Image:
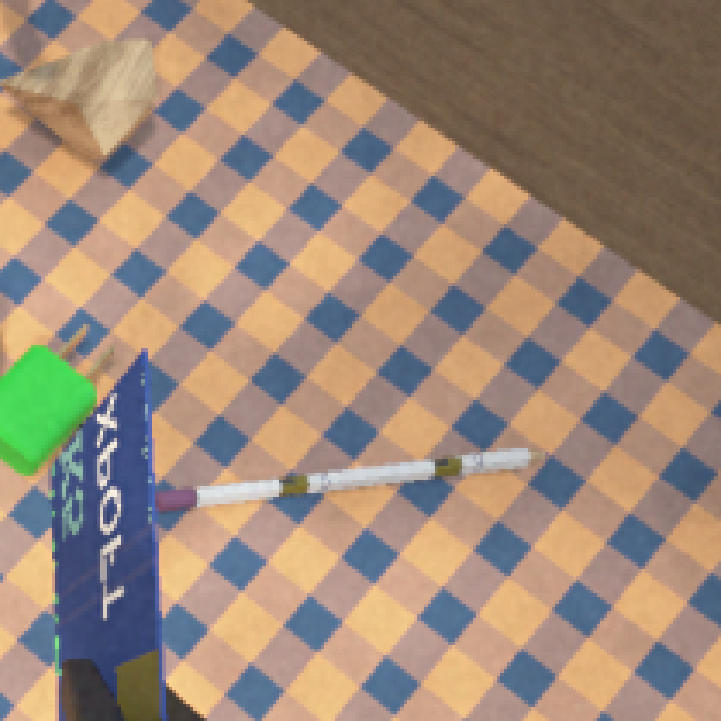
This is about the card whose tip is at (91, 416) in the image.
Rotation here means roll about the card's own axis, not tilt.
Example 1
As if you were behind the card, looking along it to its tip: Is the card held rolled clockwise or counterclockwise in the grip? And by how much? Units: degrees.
clockwise, 7°
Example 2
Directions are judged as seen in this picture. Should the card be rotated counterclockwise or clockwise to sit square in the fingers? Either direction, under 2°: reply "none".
counterclockwise
